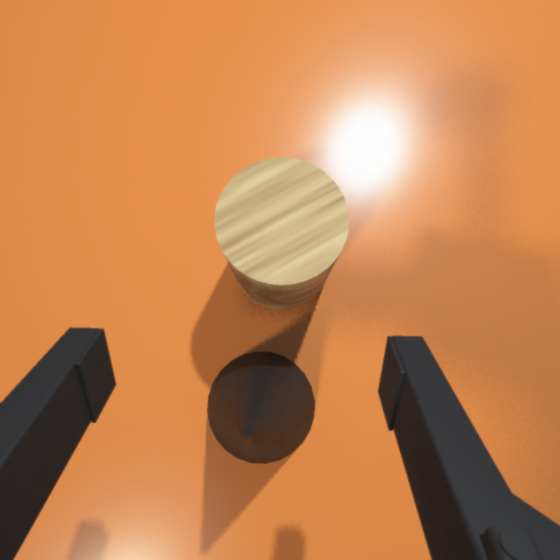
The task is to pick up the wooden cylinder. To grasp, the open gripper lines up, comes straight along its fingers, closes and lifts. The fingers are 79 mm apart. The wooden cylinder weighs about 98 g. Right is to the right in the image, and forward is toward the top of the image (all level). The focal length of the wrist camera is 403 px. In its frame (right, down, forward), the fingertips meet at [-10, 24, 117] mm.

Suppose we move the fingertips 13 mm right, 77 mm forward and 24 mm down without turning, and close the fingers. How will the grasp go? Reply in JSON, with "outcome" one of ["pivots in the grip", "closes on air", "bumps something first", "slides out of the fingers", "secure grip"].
{"outcome": "closes on air"}

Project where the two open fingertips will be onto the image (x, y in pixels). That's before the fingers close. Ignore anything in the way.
[186, 157] and [389, 162]

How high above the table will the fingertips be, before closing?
81 mm
